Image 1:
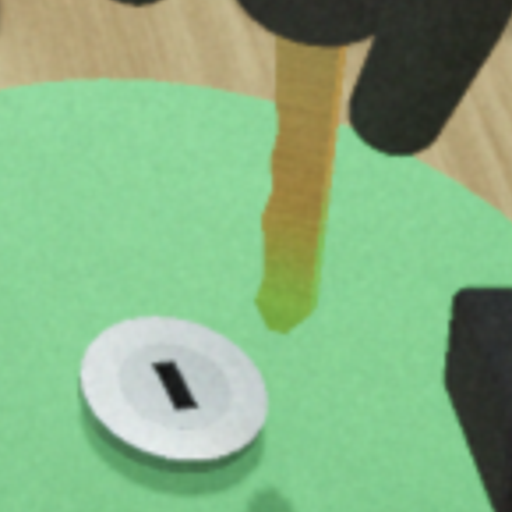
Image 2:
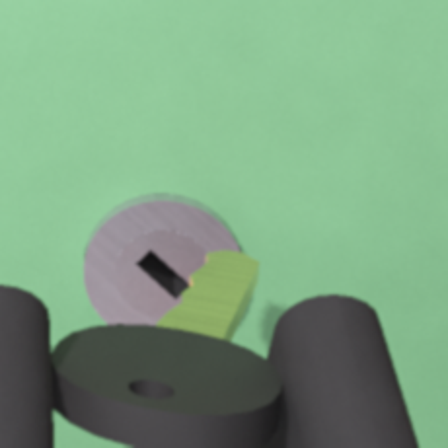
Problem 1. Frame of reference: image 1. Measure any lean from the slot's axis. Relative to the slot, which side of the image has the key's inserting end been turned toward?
Right
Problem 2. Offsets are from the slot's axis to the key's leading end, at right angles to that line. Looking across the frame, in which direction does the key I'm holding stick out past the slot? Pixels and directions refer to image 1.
To the right.
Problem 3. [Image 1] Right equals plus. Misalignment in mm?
9.2 mm
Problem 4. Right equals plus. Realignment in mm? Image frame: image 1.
-9.2 mm
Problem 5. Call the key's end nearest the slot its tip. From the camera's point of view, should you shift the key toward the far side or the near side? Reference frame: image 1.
The near side
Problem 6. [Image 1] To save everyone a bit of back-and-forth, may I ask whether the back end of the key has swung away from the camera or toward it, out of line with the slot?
Away
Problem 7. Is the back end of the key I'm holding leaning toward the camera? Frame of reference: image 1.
No.
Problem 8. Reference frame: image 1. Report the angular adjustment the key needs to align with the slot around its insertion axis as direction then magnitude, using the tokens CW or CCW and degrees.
CW 40.3
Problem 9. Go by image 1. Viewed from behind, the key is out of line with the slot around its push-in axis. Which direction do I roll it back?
Clockwise
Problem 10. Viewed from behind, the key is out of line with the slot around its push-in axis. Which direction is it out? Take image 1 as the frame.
Counterclockwise
